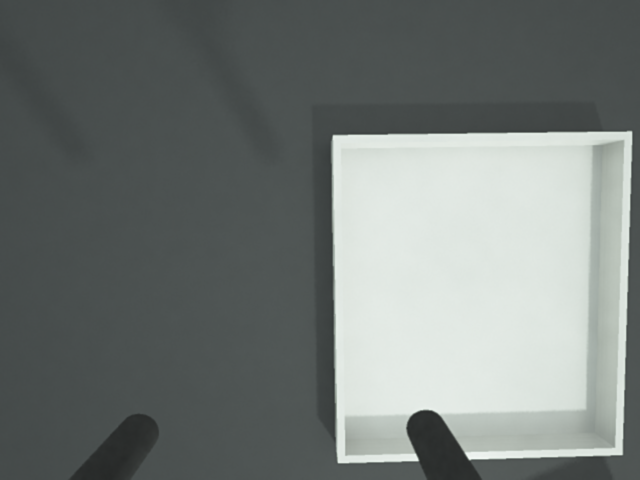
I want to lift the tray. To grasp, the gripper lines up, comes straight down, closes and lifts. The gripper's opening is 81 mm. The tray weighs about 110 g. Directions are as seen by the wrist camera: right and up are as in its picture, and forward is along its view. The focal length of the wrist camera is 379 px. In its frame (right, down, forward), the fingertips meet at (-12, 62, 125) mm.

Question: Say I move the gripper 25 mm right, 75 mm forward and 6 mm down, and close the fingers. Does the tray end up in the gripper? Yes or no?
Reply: No

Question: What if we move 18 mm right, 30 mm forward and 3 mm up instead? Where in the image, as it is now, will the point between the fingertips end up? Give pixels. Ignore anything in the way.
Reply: (334, 385)

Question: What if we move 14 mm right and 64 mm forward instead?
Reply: (323, 365)

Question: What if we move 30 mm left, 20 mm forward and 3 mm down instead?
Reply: (210, 411)

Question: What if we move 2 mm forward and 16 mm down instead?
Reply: (284, 471)

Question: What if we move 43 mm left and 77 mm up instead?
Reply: (153, 195)
